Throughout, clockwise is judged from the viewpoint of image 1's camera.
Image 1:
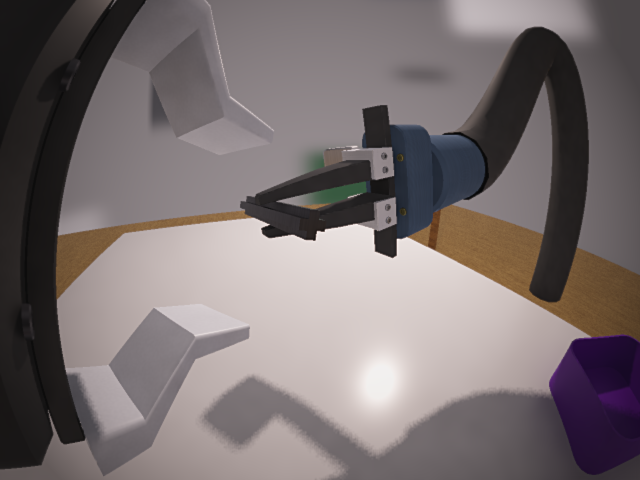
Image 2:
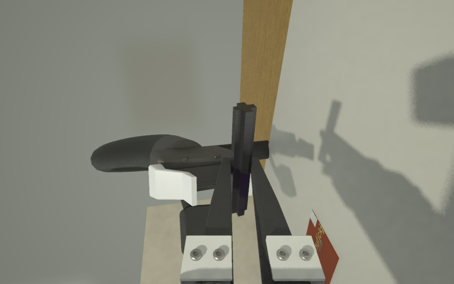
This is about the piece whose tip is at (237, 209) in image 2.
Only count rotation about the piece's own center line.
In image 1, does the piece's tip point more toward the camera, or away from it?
Toward
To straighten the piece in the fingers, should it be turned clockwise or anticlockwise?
Anticlockwise
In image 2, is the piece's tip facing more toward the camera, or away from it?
Away
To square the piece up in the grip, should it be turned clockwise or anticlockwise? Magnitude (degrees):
Anticlockwise, 20.1°
